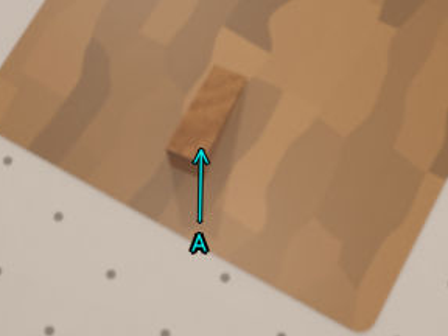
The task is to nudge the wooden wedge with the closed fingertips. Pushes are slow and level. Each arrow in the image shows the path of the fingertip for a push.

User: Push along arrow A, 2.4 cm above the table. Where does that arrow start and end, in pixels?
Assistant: From [199, 221] to [201, 150]

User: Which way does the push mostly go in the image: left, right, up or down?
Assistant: up

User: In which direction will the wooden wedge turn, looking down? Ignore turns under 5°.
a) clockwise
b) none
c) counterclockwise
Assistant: b
